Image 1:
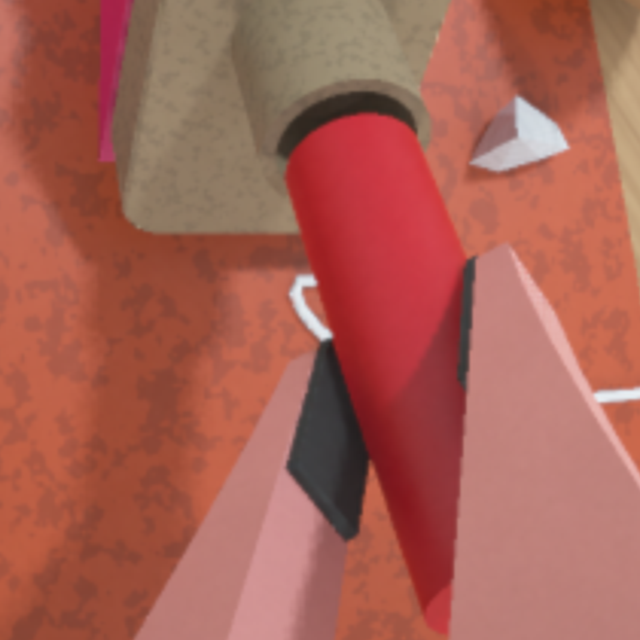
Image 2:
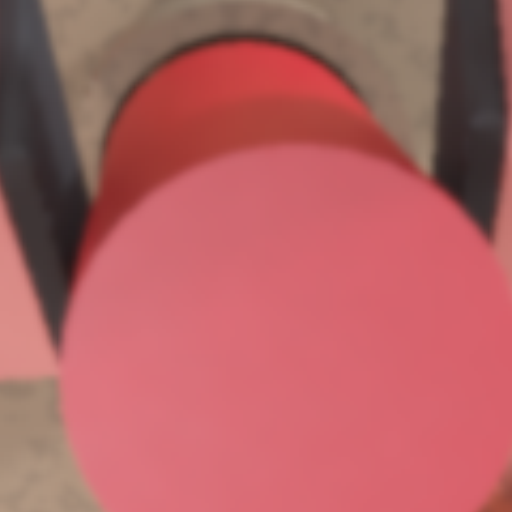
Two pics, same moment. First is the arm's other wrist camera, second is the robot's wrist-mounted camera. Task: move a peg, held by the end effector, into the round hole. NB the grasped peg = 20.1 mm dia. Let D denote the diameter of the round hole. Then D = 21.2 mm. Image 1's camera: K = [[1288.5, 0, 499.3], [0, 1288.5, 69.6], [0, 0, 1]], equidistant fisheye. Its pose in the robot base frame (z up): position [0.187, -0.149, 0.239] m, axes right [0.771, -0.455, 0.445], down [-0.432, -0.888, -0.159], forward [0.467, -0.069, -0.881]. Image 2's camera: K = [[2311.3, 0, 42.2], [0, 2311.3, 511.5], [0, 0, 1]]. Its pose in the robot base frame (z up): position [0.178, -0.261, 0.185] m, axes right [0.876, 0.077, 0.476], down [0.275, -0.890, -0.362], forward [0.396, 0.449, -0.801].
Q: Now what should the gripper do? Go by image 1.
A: It's lined up and straight, so slide it straight in.
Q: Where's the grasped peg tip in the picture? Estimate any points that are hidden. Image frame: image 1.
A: [353, 166]
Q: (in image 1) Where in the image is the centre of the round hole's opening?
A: [347, 146]
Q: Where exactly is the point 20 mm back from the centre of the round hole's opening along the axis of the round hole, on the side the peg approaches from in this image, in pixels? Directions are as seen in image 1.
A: [382, 247]
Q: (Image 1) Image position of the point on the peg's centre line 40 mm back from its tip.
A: [434, 391]
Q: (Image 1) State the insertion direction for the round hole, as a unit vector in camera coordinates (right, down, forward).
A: [-0.32, -0.64, 0.70]
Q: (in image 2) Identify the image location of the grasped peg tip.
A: [240, 185]
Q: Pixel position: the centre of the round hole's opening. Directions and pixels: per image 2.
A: [240, 177]
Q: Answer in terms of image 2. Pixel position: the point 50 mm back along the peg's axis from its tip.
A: [272, 304]
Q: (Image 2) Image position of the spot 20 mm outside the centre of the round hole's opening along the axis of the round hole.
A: [249, 213]
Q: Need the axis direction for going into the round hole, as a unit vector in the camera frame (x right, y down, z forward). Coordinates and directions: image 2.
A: [0.05, -0.26, 0.97]
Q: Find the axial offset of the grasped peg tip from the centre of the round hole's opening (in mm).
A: 4.2 mm
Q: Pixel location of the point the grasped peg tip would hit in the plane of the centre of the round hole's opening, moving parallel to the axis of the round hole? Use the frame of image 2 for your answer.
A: [238, 178]
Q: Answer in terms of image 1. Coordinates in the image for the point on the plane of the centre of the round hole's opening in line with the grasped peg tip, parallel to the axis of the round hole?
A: [346, 147]
